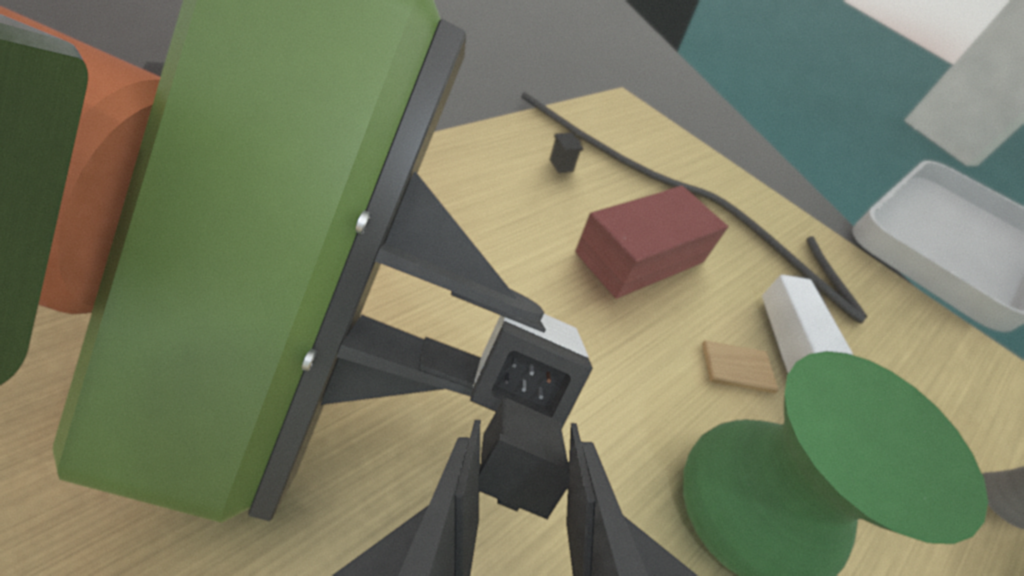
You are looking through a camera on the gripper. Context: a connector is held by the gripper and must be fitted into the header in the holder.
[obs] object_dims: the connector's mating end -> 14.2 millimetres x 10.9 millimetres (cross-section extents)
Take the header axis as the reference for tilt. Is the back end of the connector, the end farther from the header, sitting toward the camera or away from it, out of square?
Away from it
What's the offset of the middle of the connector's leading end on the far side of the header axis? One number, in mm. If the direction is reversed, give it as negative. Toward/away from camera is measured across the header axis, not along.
8.8
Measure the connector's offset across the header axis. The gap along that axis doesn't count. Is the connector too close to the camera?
No.
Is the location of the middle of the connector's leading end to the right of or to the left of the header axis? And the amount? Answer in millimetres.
left, 2.1 mm
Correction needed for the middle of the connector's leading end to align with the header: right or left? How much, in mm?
right, 2.1 mm
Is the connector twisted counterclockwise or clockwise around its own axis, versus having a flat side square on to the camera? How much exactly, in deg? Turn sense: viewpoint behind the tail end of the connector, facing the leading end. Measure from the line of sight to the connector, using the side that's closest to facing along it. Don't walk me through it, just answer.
clockwise, 30°
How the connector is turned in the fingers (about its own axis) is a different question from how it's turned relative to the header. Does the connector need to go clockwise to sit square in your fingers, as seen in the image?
No
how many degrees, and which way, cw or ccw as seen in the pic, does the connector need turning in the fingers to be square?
26° ccw
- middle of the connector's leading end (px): (521, 429)
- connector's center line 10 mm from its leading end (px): (523, 458)
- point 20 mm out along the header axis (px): (532, 428)
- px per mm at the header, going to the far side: 4.3
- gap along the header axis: 2.9 mm
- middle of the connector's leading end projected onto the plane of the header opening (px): (521, 423)
